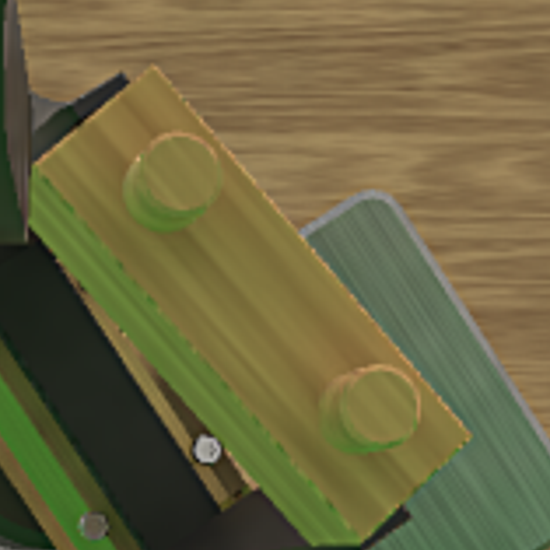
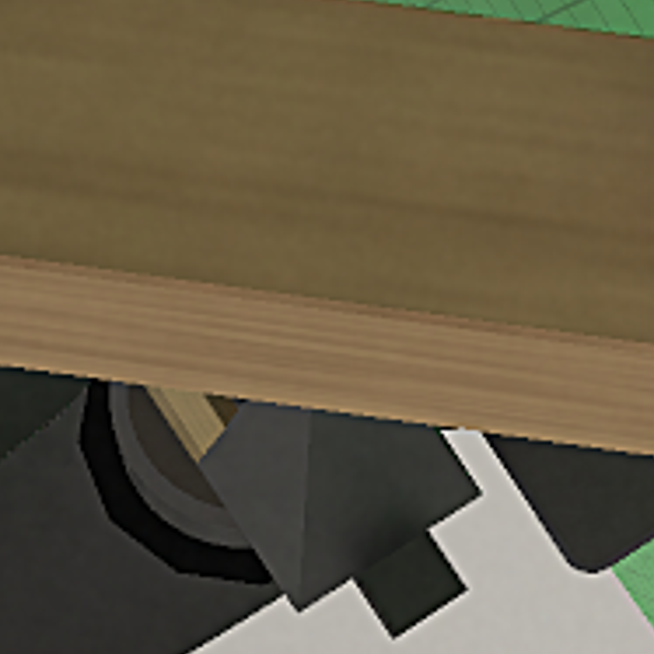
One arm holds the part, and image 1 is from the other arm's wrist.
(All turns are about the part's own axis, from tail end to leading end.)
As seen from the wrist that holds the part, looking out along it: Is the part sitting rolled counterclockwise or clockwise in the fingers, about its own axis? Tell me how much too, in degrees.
Clockwise, 8°

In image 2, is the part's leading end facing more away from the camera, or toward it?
Away

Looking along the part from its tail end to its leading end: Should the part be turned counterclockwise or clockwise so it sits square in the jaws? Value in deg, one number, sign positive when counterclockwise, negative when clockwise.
8
